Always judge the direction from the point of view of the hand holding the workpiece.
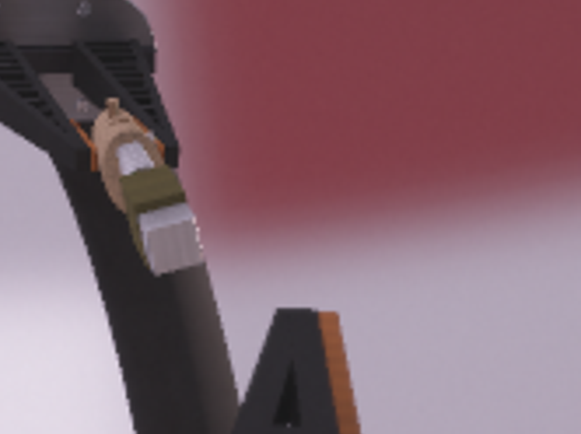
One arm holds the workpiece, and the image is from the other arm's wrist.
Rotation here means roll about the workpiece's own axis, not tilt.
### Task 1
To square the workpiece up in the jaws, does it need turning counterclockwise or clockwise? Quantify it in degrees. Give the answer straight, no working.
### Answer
counterclockwise, 15 degrees

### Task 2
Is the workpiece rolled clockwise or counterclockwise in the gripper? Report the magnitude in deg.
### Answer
clockwise, 15 degrees

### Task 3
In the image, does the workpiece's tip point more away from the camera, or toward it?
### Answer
toward
